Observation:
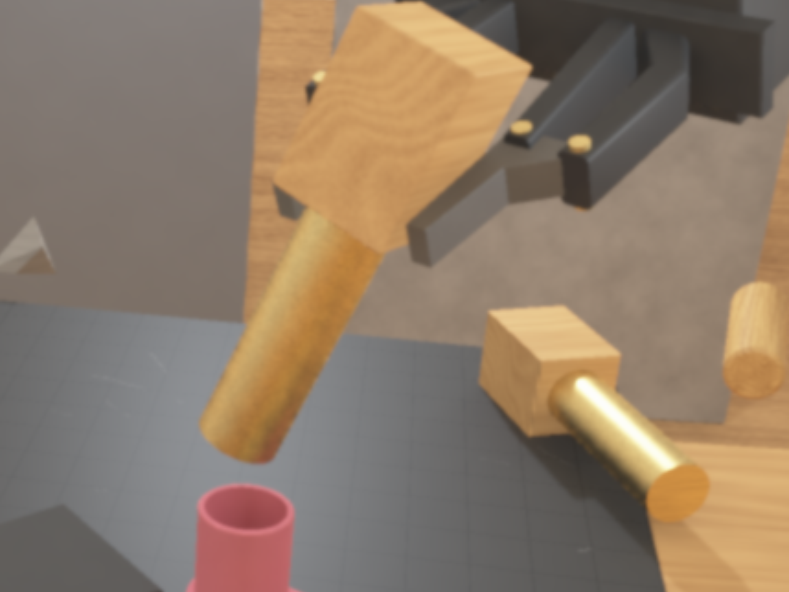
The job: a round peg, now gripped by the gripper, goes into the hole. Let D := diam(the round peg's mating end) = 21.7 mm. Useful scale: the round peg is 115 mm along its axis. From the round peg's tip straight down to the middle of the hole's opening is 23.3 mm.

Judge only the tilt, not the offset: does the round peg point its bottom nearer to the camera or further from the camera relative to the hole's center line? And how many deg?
Further, 4°
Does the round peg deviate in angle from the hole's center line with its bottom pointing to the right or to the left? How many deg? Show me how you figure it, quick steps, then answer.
Bottom at (237, 436)
50 mm back along its center line: (320, 278)
If it were straight, that would be at (248, 256)
The difference has a component of 73.3 px to the right
At about 4.15 px/mm, that's 73.3 / 4.15 = 17.7 mm
Its tail end leans asin(17.7 / 50) = 21° that way, so its bottom points to the left
So: Left, 21°
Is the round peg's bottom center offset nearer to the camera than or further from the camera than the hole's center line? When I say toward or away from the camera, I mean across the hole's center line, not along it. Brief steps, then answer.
Bottom at (237, 436), hole at (246, 508)
Gap along the axis ≈ 23.3 mm
Pushed straight in, it lands at (233, 514)
Its miss has a component of 7.2 px nearer to the camera
Scale that way ≈ 1.96 px/mm
Offset = 7.2 / 1.96 = 3.7 mm
So: Nearer
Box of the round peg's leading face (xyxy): [198, 410, 276, 464]
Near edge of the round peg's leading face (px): (235, 459)
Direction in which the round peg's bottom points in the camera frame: [-0.35, 0.80, 0.48]
